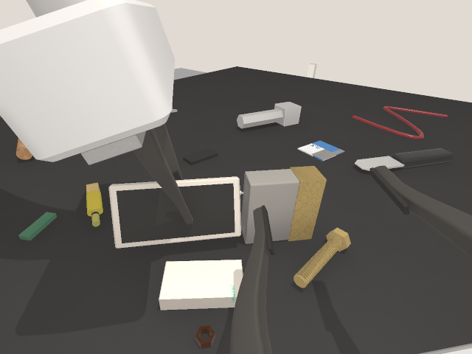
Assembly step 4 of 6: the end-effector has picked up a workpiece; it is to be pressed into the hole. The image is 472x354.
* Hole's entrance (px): [245, 209]
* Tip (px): [239, 206]
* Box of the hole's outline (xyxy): [242, 181, 248, 234]
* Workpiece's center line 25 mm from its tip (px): [207, 208]
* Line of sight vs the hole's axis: 78°
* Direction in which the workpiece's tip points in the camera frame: [0.98, -0.06, 0.16]
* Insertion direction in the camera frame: [0.98, -0.06, 0.16]
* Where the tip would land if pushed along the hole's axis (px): [245, 205]
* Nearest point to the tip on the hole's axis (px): [239, 209]
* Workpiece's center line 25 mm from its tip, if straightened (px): [207, 208]
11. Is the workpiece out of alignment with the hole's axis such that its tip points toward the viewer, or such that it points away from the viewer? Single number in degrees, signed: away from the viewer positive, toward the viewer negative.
0
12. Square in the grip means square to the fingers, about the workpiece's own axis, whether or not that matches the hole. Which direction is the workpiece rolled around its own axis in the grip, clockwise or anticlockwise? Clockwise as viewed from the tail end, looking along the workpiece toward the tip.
Anticlockwise
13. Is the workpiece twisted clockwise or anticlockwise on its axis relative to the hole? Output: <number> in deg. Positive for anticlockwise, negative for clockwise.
22
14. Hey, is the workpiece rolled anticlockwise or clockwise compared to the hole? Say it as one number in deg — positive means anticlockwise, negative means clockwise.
22
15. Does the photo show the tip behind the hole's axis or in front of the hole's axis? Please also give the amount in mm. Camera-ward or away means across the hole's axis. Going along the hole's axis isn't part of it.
Unclear from this view: probably between 12.0 mm in front and 4.0 mm behind. I'd look again from closer, or from another side.
